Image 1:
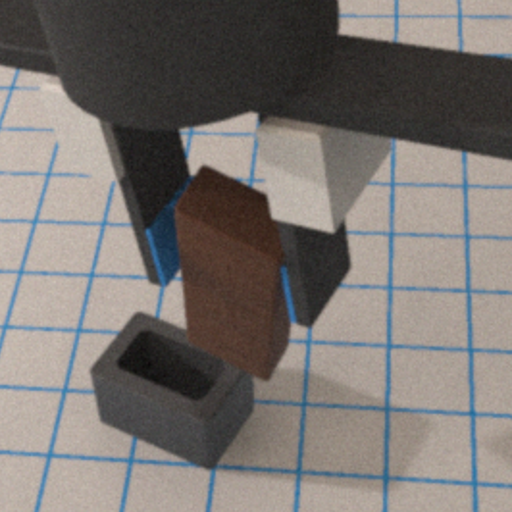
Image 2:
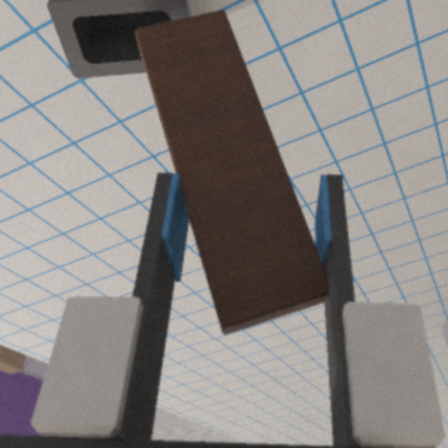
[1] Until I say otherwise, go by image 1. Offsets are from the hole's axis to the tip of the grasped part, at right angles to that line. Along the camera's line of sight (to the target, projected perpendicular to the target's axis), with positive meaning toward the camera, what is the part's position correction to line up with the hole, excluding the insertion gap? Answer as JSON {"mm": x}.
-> {"mm": -4.1}

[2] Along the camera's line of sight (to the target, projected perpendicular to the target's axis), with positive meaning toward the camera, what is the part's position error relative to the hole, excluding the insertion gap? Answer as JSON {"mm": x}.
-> {"mm": 4.1}

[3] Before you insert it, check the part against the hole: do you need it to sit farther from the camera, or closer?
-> Farther

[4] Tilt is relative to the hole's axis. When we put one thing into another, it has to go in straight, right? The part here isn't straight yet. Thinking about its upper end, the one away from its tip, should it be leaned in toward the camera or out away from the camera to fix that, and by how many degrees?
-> Out away from the camera, 21 degrees.

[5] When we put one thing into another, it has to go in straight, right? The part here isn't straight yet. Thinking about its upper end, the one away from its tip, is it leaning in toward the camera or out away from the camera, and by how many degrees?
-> In toward the camera, 21 degrees.

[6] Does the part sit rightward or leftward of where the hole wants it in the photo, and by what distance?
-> Rightward, 19.1 mm

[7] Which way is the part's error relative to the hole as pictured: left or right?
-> Right
